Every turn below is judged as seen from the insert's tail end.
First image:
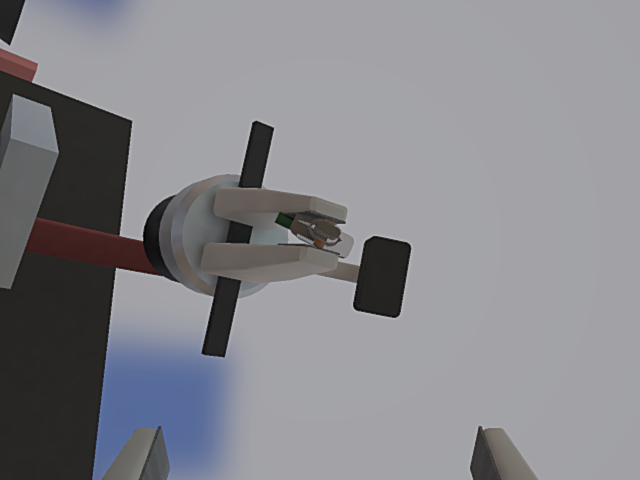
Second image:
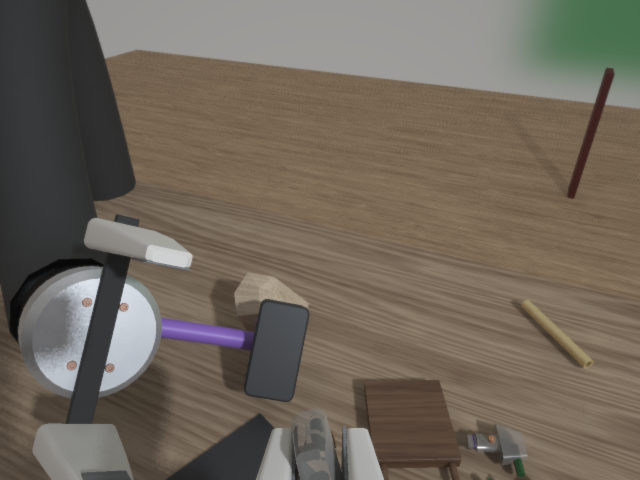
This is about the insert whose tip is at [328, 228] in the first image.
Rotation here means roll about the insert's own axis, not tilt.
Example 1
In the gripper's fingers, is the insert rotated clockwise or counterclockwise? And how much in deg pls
15° counterclockwise

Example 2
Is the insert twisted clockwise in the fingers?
no
